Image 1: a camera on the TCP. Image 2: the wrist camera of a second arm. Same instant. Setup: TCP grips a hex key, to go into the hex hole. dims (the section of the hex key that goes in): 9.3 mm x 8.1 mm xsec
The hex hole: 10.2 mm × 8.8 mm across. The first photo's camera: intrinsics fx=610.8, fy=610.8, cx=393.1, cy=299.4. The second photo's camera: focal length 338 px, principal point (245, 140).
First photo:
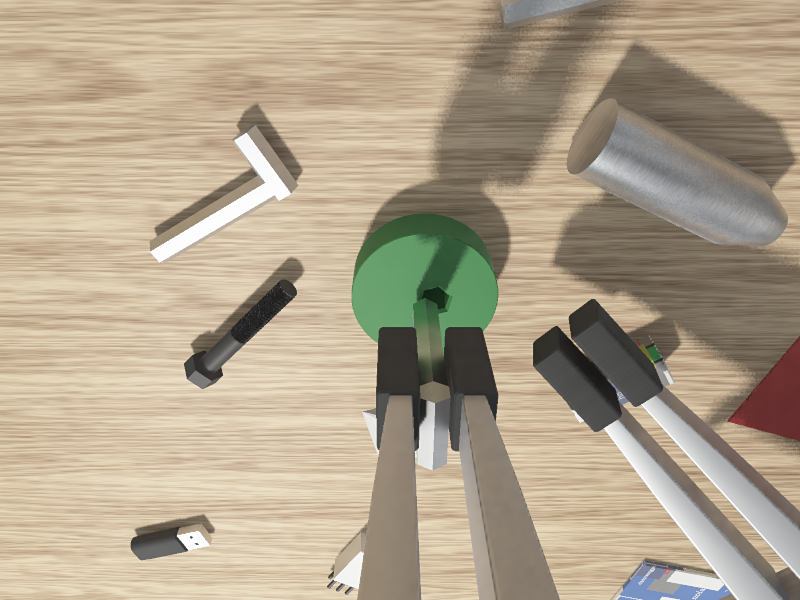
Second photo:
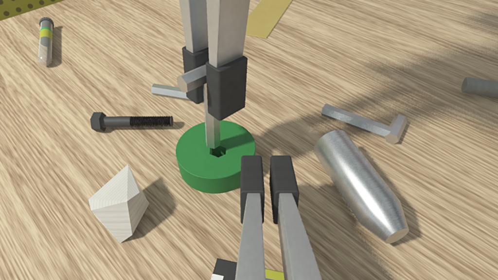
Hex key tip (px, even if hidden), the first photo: (424, 309)
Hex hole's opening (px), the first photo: (434, 300)
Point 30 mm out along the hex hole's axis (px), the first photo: (439, 355)
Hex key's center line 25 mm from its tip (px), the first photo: (428, 350)
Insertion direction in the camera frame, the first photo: [0.01, -0.54, 0.84]
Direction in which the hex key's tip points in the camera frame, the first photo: [0.00, -0.48, 0.88]
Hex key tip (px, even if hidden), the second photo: (213, 144)
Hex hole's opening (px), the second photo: (218, 150)
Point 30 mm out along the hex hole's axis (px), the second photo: (214, 113)
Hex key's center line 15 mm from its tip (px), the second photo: (212, 125)
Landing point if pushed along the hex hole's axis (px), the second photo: (213, 148)
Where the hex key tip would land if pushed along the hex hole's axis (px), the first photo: (424, 303)

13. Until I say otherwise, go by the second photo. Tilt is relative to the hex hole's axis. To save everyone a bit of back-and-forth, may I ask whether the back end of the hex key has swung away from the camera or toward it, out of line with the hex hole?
Away

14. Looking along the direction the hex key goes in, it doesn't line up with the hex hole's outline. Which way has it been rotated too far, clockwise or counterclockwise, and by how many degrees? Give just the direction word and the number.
counterclockwise 13

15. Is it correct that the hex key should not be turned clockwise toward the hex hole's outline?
No

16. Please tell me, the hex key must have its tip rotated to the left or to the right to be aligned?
To the right.

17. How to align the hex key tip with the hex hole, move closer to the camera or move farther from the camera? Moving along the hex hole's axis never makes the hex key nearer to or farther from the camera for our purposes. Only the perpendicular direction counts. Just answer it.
Closer

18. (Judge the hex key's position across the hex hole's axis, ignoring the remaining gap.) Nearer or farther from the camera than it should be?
farther

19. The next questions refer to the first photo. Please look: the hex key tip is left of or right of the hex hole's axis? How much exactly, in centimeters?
0.4 cm left

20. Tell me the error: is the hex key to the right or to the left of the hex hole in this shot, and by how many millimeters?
To the left, 4 millimeters
